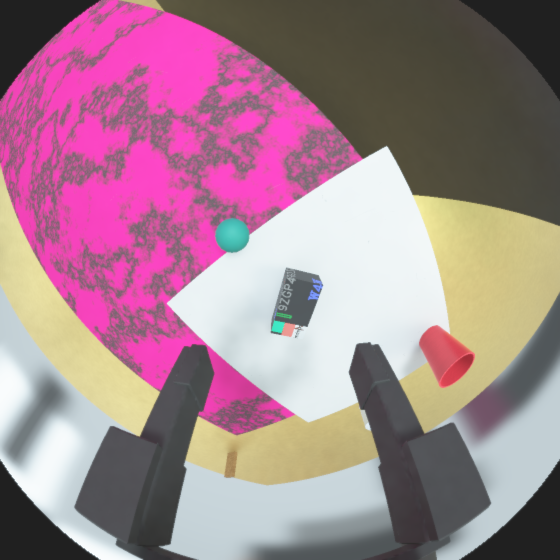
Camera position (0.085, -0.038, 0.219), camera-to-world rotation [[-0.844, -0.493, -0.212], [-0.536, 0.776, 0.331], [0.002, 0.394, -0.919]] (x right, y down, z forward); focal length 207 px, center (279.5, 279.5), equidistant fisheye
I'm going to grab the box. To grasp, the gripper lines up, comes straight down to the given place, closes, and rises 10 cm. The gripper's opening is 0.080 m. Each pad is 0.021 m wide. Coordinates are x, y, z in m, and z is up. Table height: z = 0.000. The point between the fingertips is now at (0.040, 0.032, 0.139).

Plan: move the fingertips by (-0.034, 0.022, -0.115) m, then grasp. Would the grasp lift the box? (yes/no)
yes
